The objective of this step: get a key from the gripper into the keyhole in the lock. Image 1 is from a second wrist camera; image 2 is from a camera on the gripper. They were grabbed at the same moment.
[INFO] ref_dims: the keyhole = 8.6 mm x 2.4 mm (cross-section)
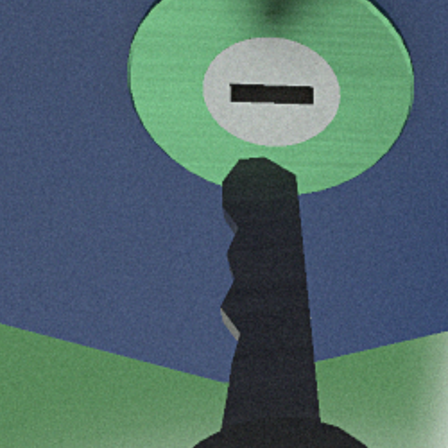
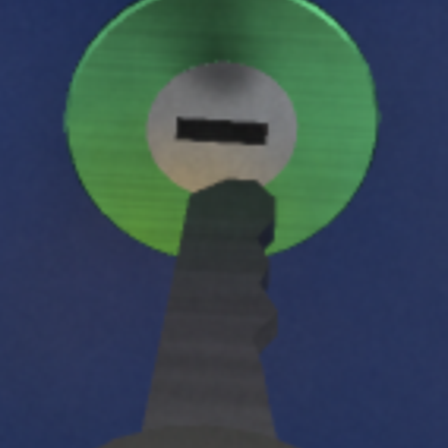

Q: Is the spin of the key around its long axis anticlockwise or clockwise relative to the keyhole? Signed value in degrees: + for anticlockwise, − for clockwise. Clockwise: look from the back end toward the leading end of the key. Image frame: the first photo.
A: 4
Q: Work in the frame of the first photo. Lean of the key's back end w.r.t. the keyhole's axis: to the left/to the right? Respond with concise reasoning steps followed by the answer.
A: Leading end at (253, 165)
30 mm back along its center line: (269, 414)
If it were straight, that would be at (232, 415)
The difference has a component of 36.1 px to the right
At about 12.42 px/mm, that's 36.1 / 12.42 = 2.9 mm
Its back end leans asin(2.9 / 30) = 6° that way, so its leading end points to the left
Answer: Right
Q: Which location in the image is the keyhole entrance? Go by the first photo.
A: (271, 93)
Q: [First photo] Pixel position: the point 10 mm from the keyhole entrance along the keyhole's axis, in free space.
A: (267, 158)
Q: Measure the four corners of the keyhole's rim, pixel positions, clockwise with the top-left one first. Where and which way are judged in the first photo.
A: (229, 83), (313, 86), (313, 104), (230, 101)
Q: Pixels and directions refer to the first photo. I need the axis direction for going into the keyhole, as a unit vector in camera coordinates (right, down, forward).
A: [-0.02, -0.76, 0.65]
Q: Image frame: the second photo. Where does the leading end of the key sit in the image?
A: (241, 189)
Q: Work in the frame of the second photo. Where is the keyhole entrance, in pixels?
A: (221, 131)
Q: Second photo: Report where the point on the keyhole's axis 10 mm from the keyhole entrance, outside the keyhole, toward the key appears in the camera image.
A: (224, 182)
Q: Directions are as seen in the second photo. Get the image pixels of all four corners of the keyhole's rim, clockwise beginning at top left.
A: (177, 117), (268, 122), (266, 145), (175, 139)
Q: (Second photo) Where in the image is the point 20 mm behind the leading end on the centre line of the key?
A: (224, 330)
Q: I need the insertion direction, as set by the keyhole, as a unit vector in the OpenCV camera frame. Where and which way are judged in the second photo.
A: [0.01, -0.40, 0.92]
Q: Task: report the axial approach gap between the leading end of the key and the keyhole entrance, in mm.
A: 11.1 mm
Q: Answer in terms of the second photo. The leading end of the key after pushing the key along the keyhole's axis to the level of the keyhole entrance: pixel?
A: (236, 131)
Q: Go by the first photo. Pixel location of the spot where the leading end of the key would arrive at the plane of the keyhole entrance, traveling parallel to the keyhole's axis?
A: (258, 93)
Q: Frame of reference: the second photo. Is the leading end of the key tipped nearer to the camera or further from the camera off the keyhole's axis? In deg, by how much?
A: Further, 1 degree
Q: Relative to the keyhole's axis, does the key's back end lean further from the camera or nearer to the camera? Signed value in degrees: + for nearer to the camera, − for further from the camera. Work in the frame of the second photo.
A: 1
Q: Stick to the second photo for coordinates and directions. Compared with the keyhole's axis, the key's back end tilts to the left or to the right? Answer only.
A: Left
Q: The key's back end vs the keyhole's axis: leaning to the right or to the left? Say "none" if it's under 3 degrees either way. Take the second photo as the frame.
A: Left
